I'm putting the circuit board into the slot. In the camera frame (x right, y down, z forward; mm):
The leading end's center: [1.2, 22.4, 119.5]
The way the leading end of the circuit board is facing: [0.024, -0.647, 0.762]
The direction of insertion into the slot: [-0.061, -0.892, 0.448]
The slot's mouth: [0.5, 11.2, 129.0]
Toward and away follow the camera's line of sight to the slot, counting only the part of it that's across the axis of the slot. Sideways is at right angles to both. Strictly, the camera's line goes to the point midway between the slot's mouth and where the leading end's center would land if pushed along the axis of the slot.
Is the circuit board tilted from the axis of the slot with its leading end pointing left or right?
Right
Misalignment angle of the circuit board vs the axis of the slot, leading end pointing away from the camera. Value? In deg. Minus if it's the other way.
+23.2
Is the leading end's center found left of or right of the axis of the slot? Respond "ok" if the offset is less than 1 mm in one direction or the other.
ok
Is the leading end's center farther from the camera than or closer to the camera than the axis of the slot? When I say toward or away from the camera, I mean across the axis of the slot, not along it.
Closer
